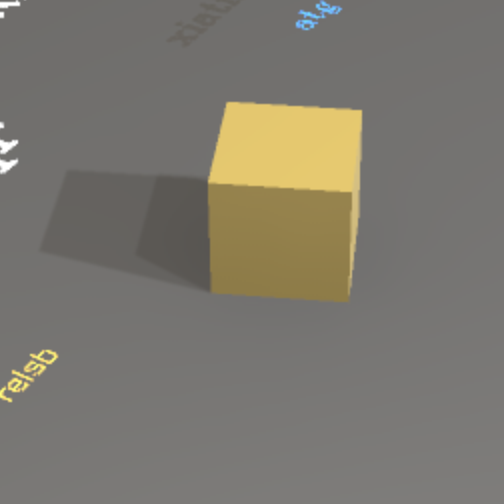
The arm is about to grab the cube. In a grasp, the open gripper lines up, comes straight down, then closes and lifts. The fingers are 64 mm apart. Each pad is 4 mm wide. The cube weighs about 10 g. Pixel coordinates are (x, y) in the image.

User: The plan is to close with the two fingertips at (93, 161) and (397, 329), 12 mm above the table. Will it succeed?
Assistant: No
